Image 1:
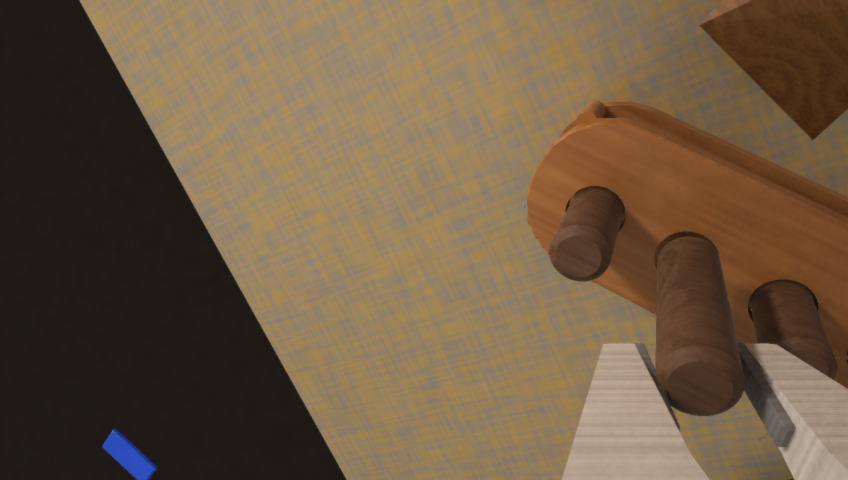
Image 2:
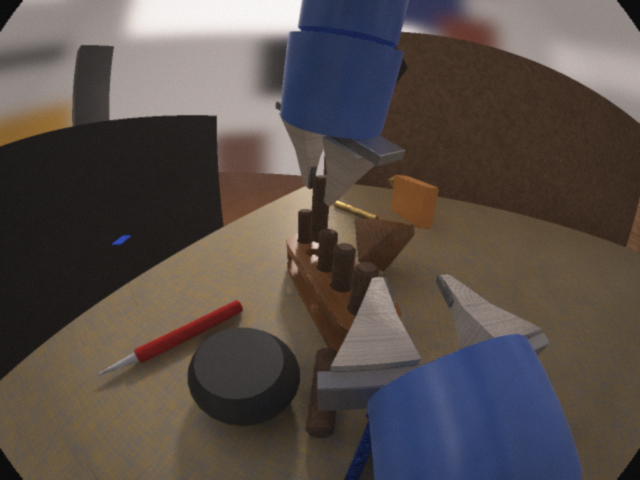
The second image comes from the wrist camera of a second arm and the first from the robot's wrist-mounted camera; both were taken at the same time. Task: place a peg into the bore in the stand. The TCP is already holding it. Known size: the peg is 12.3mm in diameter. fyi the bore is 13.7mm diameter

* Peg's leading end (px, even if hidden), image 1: [687, 260]
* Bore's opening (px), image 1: [686, 259]
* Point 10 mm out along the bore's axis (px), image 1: [686, 277]
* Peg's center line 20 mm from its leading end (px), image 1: [691, 302]
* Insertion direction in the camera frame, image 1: [0.36, -0.36, 0.86]
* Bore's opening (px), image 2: [314, 252]
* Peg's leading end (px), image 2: [318, 240]
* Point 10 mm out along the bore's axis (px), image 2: [315, 240]
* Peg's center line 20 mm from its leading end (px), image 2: [320, 215]
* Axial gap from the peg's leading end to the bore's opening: 8.9 mm
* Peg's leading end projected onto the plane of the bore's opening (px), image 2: [318, 251]
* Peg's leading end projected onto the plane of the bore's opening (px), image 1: [687, 245]
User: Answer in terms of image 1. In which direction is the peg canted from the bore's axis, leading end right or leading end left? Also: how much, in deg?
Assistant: 2 degrees left
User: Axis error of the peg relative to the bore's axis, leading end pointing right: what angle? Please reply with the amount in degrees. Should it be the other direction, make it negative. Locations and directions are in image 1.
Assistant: -2
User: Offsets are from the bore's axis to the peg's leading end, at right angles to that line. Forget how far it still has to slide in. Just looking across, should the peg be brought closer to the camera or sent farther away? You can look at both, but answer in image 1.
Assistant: farther away
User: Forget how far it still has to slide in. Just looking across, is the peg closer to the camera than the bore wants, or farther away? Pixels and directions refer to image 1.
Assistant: closer
